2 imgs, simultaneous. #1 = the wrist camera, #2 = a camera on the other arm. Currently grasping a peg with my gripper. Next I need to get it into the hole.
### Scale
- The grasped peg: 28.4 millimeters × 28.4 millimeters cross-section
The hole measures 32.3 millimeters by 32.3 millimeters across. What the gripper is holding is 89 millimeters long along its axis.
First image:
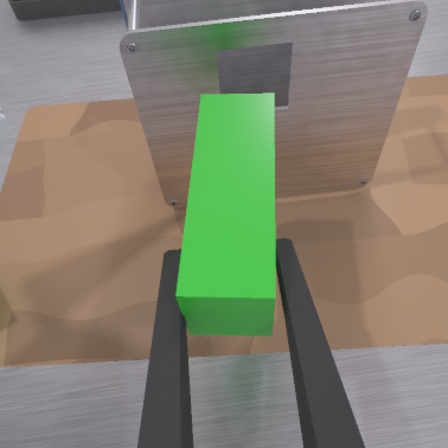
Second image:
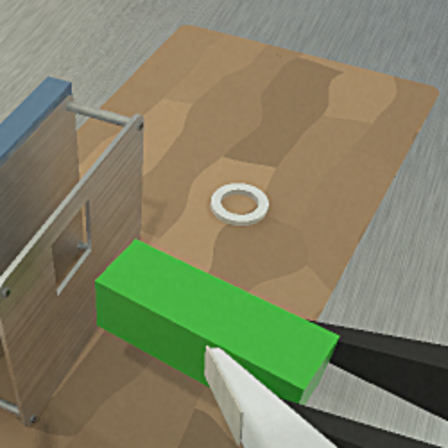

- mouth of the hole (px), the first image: (255, 82)
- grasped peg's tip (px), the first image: (238, 124)
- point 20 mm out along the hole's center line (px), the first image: (260, 111)
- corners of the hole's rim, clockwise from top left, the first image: (216, 50), (293, 42), (288, 108), (222, 116)
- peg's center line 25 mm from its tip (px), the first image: (236, 168)
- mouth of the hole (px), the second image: (73, 247)
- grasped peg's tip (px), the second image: (115, 282)
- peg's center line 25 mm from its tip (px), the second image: (166, 308)
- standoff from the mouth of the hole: 26.7 mm
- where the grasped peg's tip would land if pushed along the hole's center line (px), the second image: (61, 262)
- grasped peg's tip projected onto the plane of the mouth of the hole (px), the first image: (232, 84)

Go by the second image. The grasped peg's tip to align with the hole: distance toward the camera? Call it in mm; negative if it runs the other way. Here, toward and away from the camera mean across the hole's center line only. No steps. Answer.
-6.5

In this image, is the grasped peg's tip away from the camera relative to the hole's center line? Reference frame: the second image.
no

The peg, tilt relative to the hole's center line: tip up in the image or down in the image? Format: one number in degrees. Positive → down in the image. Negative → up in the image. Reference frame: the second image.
-6.0

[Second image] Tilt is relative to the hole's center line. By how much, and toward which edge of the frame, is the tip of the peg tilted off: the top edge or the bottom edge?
6.0° toward the top edge

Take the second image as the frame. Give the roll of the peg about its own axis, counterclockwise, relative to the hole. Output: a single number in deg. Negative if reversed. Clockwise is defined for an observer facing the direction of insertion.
-0.4

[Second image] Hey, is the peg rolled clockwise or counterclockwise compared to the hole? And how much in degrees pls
clockwise, 0.4 deg

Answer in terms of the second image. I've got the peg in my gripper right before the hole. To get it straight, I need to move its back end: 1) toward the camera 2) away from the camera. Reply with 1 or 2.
2

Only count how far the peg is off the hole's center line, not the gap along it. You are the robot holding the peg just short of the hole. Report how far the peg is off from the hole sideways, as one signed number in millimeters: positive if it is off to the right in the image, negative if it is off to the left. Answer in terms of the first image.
-9.9 mm

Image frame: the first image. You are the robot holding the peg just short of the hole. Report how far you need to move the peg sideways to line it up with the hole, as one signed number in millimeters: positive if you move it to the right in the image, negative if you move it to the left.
+9.9 mm
